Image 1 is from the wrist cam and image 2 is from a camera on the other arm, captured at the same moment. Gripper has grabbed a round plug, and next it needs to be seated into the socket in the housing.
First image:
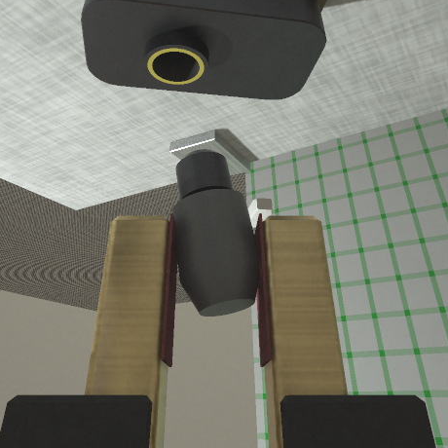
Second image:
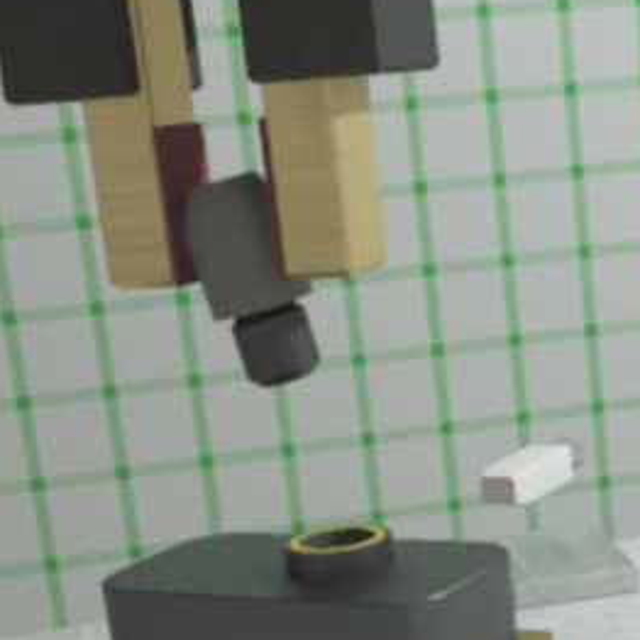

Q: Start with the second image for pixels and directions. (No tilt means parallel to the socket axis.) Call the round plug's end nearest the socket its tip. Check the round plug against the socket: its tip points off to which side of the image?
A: Right
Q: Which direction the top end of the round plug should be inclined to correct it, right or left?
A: It should be inclined to the right.
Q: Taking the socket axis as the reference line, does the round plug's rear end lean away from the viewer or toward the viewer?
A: away
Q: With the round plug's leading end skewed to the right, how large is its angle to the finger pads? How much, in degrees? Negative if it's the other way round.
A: 11
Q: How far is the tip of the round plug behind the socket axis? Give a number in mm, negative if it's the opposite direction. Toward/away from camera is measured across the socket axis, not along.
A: 7.7
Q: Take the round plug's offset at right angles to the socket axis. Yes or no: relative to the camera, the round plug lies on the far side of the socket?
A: Yes
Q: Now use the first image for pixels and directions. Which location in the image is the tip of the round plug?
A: (200, 159)
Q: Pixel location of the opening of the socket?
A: (175, 67)
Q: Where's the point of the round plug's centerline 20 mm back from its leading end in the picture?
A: (213, 230)
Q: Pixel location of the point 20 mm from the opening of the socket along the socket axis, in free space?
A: (171, 122)
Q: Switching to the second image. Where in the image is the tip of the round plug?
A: (288, 380)
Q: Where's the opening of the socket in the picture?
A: (337, 538)
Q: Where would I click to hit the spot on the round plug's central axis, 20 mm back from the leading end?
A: (253, 274)
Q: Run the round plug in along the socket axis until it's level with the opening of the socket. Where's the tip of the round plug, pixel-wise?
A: (308, 532)
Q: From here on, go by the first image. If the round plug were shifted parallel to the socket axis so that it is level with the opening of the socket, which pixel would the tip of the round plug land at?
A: (202, 76)
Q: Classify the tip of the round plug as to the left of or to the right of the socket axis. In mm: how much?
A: 8.3 mm right
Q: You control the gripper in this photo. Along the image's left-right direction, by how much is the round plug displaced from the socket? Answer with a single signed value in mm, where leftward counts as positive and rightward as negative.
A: -8.3 mm
